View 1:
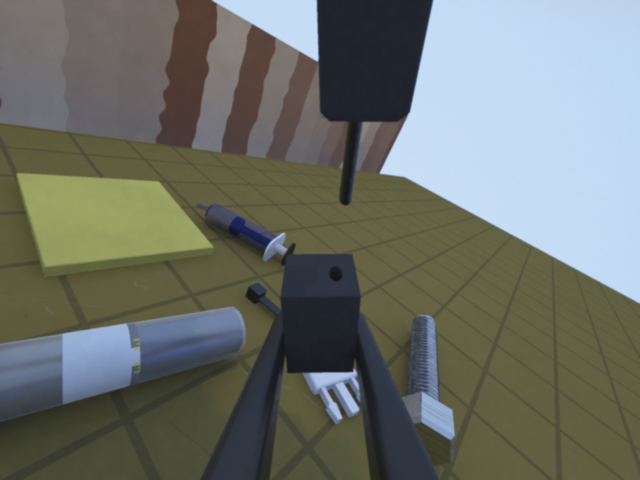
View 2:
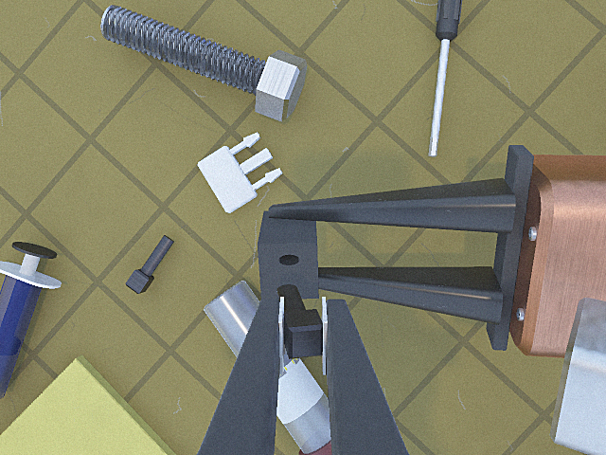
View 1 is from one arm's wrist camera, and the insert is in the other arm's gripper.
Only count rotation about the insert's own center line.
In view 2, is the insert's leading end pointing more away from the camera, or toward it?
away
